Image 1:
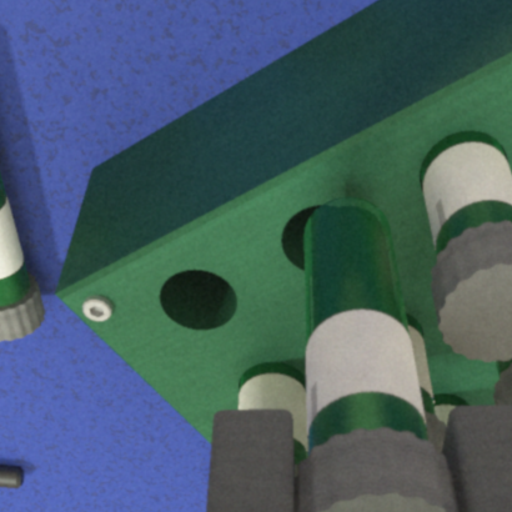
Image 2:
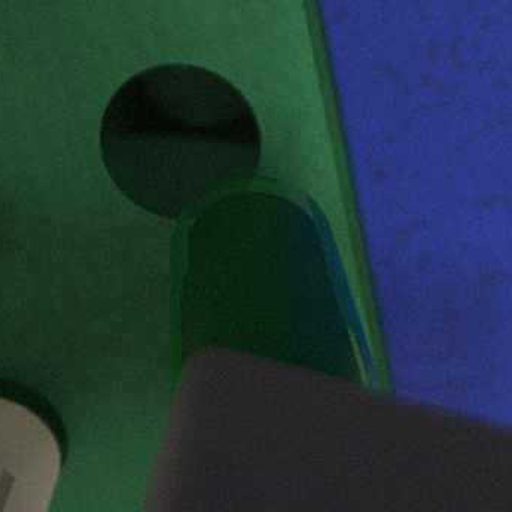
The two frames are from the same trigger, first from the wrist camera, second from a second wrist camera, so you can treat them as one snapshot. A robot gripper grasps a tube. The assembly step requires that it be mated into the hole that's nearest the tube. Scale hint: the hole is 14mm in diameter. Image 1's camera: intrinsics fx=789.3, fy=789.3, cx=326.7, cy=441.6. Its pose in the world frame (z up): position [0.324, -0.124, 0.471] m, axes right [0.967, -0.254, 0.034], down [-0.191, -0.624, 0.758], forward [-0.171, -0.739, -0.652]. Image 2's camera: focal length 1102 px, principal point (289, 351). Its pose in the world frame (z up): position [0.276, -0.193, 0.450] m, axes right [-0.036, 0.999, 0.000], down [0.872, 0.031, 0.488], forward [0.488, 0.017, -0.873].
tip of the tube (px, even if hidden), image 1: (347, 234)
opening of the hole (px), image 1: (322, 240)
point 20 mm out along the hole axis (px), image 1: (326, 317)
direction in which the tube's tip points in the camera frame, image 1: [-0.03, -0.69, 0.72]
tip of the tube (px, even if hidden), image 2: (251, 248)
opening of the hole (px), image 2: (180, 144)
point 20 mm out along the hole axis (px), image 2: (156, 235)
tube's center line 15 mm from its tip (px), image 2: (266, 340)
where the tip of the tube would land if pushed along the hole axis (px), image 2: (254, 205)
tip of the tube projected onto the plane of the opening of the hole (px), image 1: (344, 200)

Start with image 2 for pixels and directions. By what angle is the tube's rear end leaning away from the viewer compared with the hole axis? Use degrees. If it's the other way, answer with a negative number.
+0.4

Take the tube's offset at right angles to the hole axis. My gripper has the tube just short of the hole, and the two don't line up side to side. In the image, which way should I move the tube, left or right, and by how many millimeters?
Left, 7.3 mm

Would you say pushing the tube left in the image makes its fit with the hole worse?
No

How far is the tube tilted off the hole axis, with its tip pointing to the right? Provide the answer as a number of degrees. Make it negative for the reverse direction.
-5.8

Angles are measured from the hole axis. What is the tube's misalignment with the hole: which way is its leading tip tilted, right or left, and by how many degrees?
Left, 5.8 degrees

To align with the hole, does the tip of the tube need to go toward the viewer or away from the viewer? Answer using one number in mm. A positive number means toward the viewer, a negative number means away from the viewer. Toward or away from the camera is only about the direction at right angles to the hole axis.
+4.4

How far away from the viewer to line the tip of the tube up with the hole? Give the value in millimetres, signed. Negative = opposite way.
-4.4

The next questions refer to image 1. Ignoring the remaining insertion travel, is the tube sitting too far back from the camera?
No.

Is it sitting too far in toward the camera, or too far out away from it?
Too far in toward the camera
